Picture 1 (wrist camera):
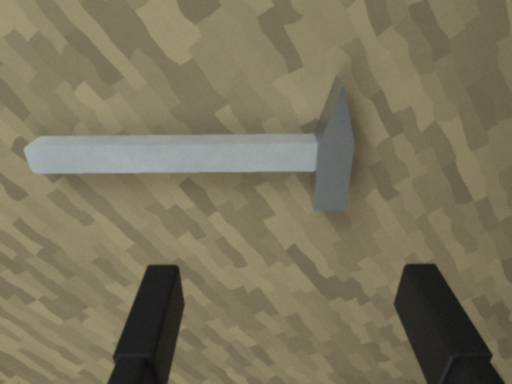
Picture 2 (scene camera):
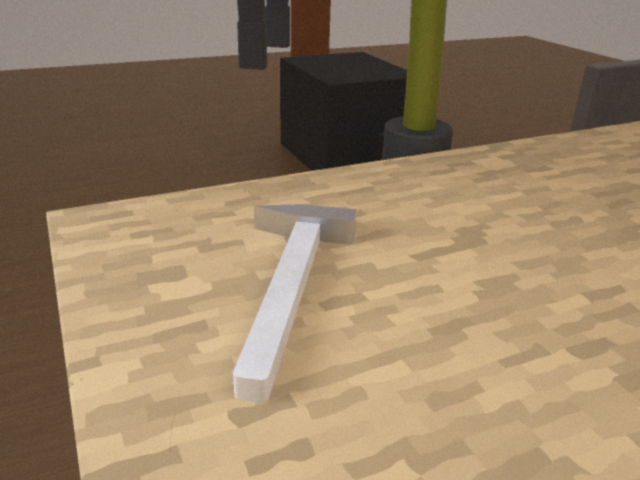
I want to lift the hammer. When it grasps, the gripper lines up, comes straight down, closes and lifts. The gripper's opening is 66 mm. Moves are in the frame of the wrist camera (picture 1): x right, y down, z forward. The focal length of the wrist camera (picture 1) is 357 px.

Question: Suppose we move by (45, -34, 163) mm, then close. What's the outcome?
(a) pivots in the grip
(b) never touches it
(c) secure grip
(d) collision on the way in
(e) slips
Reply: c

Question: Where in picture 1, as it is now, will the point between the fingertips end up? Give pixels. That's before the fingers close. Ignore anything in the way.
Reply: (328, 184)

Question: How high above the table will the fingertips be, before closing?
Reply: 11 mm
